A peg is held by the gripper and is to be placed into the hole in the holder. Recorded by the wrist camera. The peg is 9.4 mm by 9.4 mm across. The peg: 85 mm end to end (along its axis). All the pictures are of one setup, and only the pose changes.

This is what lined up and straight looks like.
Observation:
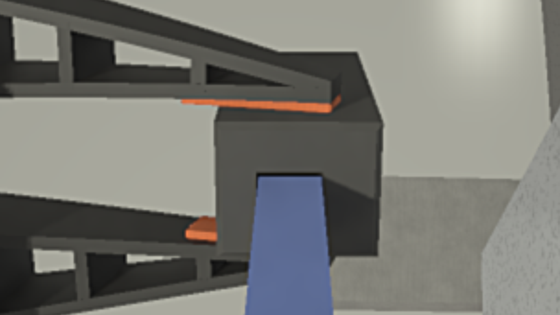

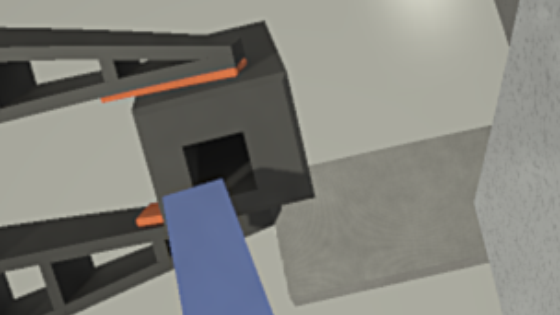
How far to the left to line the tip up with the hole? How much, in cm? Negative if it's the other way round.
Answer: -0.32
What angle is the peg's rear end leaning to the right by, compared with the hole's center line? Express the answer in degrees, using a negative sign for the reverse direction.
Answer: +5.1
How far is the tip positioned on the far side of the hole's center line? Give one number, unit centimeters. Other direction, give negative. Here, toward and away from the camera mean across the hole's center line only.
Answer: +0.42
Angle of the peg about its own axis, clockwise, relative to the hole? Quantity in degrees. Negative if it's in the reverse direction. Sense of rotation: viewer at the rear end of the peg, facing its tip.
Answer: -1.3
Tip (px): (200, 215)
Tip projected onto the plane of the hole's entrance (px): (200, 193)

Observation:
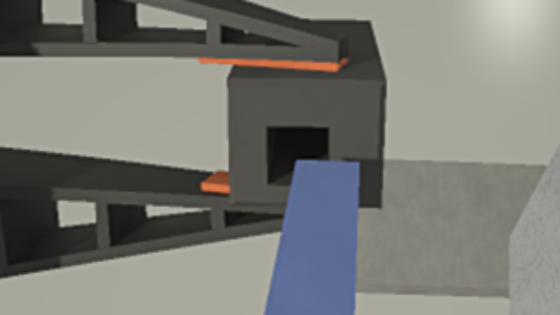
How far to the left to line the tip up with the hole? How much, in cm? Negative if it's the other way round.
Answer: +0.48
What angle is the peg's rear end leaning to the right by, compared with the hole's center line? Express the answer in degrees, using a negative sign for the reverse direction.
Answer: -2.2
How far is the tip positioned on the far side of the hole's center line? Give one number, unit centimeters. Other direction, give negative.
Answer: +0.13
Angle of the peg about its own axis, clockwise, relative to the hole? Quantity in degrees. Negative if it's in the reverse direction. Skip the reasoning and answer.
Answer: 0.0
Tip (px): (327, 190)
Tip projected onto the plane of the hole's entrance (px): (327, 165)
